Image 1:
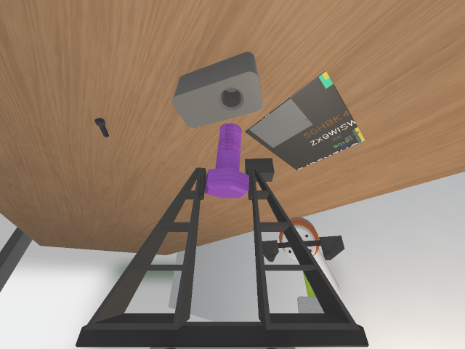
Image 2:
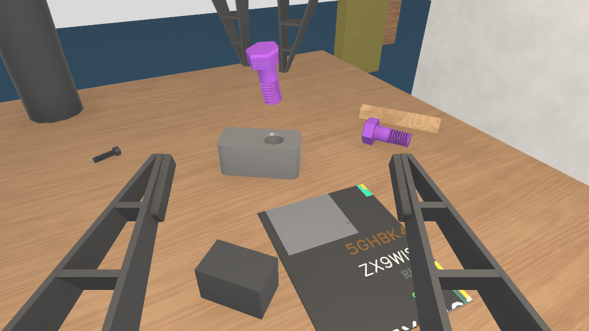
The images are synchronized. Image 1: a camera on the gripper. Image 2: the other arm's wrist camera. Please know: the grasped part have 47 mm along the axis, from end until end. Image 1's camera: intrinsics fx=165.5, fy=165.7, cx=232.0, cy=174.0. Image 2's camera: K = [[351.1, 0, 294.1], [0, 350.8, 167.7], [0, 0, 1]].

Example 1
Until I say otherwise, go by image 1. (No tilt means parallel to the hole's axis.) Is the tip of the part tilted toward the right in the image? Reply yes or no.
yes
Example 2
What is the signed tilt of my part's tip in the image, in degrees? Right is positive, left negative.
4°
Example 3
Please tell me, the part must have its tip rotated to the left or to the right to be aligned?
To the left.
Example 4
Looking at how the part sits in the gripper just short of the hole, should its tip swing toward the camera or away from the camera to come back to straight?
Its tip should swing 11° away from the camera.
